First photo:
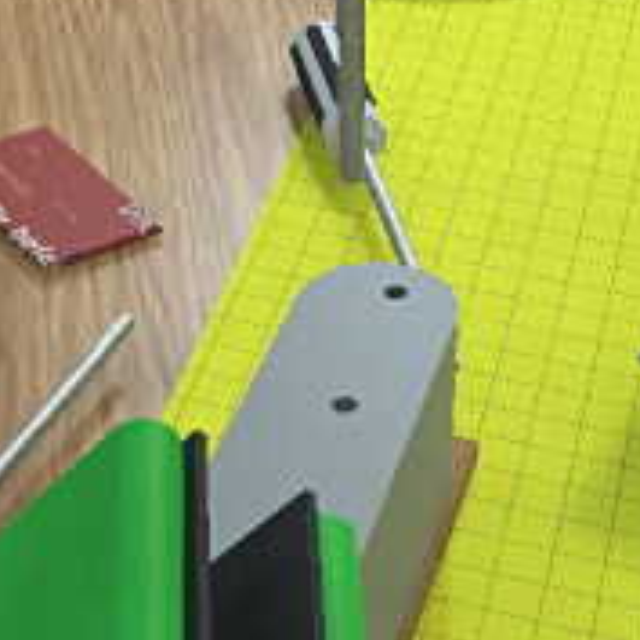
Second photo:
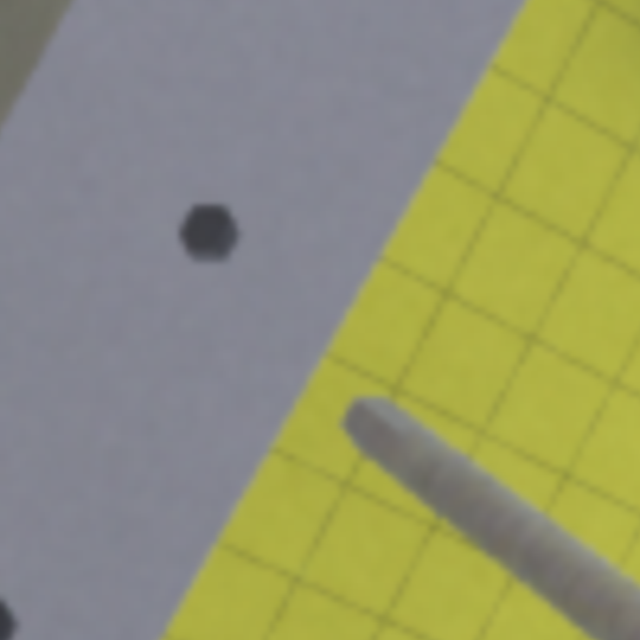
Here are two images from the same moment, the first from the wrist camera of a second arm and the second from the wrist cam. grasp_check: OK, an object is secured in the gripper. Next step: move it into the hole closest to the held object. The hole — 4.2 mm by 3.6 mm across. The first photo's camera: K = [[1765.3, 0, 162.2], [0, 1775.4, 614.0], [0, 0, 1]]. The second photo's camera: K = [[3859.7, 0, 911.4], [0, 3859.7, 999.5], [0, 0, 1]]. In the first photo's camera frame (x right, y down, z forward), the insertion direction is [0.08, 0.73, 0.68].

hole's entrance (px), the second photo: (209, 233)
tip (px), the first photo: (352, 179)
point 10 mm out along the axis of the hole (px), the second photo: (246, 259)
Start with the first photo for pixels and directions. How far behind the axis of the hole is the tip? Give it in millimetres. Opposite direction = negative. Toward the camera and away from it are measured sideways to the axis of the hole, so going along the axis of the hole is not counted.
-4.2
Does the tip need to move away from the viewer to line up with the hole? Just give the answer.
yes
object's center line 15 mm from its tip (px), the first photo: (351, 66)
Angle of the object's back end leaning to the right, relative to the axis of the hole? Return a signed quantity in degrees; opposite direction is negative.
0
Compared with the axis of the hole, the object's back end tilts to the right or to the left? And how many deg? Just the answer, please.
0°
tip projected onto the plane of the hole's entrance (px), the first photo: (353, 422)
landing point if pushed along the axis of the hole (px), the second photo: (212, 301)
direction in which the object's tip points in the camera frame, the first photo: [0.08, 0.72, 0.69]
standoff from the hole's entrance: 37.9 mm
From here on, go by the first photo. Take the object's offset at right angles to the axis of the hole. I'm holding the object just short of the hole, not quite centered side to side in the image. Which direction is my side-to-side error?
Rightward.
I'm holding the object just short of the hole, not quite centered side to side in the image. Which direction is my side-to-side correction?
Leftward.
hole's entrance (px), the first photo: (344, 405)
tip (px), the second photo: (368, 421)
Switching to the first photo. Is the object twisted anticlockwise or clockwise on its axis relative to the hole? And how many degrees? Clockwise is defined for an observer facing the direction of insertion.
Hard to tell from this view: probably between 19° clockwise and 10° anticlockwise. I'd look again from closer, or from another side.
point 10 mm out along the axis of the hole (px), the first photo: (344, 346)
